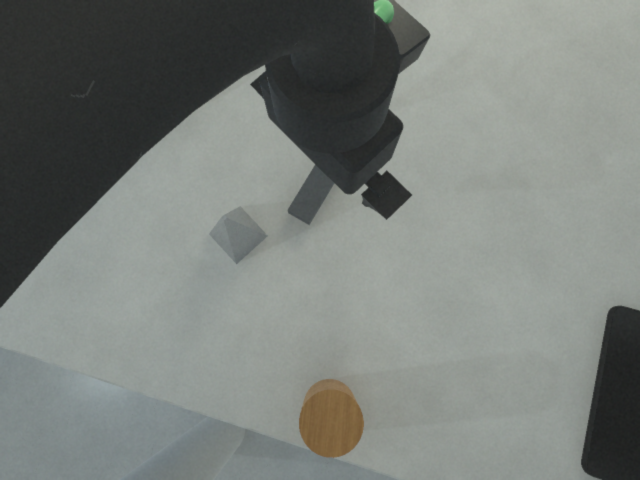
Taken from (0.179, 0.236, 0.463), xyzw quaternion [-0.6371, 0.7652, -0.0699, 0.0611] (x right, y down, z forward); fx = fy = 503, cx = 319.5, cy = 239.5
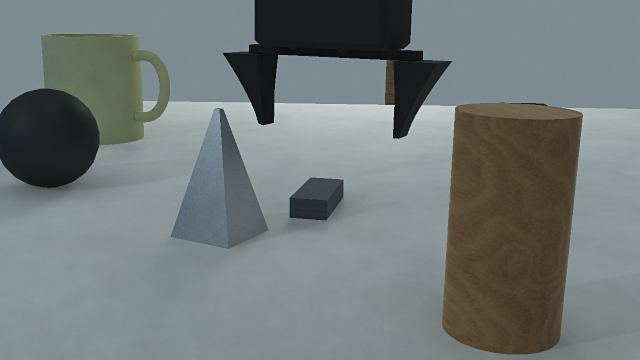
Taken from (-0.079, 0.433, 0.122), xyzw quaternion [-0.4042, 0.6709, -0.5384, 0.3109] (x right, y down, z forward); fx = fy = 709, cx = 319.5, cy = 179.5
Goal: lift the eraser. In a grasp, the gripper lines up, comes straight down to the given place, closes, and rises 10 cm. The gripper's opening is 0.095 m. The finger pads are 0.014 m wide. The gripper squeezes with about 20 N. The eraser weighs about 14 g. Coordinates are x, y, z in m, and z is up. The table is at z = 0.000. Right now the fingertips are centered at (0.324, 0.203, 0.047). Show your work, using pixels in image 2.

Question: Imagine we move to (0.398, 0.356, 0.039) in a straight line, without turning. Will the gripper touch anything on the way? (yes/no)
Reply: Path of the gripper's tip: (330, 130) to (70, 139)
Height above the table: 0.047 m to 0.039 m
After 0.118 m, a finger hits the ball at (83, 125).
Answer: yes
